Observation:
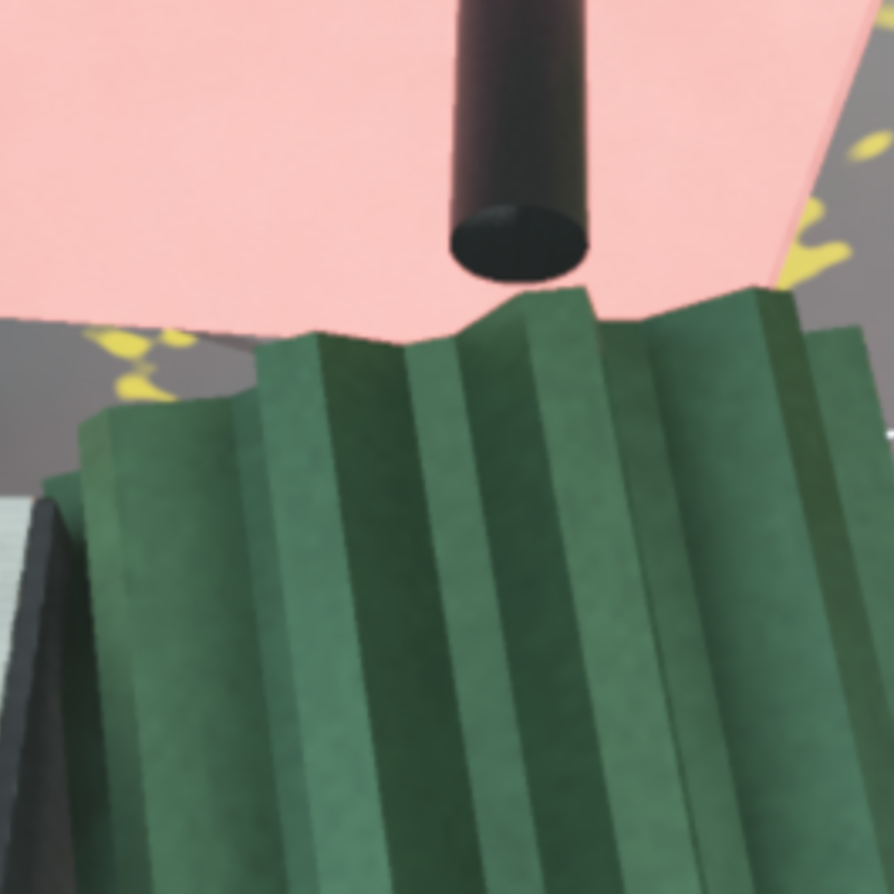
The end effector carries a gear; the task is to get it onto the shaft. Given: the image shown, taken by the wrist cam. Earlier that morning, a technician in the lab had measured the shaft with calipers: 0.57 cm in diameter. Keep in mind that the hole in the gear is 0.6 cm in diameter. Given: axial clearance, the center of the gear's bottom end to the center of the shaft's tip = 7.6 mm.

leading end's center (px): (461, 422)
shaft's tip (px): (518, 246)
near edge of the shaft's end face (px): (520, 204)
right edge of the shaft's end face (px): (589, 247)
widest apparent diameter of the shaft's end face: 142 px
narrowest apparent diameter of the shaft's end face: 80 px
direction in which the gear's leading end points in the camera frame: [-0.17, -0.89, 0.42]
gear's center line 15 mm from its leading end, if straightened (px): (449, 814)
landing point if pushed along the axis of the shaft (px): (466, 257)
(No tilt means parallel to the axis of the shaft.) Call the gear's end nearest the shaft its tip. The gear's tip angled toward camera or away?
toward
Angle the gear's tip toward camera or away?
away
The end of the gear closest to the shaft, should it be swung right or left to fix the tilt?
It should be swung right.
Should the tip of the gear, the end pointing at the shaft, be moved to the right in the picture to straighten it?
Yes
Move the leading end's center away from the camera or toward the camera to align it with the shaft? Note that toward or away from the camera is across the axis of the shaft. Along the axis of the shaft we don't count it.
toward
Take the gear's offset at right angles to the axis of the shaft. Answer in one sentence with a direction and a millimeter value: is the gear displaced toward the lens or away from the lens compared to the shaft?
It is displaced 0.8 mm away from the lens.
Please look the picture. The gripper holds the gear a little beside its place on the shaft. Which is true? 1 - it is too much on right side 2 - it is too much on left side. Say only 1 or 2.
2
